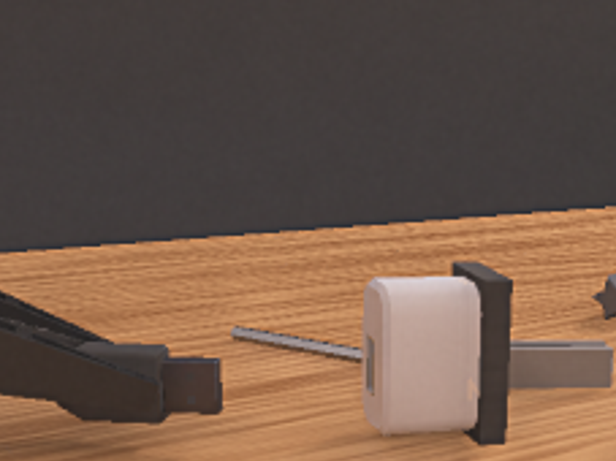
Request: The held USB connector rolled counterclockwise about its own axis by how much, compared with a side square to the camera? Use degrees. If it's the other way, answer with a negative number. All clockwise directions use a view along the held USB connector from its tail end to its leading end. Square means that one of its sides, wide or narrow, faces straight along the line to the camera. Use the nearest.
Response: -16
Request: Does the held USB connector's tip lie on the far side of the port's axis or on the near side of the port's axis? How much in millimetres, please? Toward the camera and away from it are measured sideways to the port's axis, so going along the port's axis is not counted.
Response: Can't tell exactly from this view: probably between 2.0 mm to the near side and 8.0 mm to the far side. I'd look again from closer, or from another side.
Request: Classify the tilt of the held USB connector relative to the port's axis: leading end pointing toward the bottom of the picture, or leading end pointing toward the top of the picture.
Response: down
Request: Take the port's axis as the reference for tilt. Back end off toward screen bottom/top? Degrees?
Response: Toward screen top, 5°
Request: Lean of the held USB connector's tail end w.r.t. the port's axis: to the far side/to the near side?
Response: far side
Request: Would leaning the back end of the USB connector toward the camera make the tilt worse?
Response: No
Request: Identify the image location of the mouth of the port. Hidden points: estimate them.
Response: (370, 365)
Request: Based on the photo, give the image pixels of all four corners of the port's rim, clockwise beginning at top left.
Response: (367, 336), (374, 341), (373, 394), (367, 389)
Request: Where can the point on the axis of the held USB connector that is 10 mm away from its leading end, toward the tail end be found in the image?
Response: (174, 384)
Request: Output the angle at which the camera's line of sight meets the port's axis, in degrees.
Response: 74 deg
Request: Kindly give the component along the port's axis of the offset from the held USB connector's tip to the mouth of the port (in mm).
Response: 34.4 mm
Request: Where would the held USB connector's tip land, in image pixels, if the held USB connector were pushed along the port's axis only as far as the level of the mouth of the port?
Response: (370, 378)
